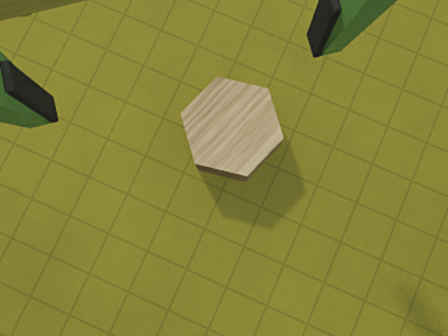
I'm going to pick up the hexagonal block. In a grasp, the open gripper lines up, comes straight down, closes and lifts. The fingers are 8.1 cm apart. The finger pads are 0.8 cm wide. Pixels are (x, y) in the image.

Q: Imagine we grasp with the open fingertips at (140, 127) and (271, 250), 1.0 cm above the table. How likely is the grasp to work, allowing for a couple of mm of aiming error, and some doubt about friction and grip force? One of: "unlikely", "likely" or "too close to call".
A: unlikely
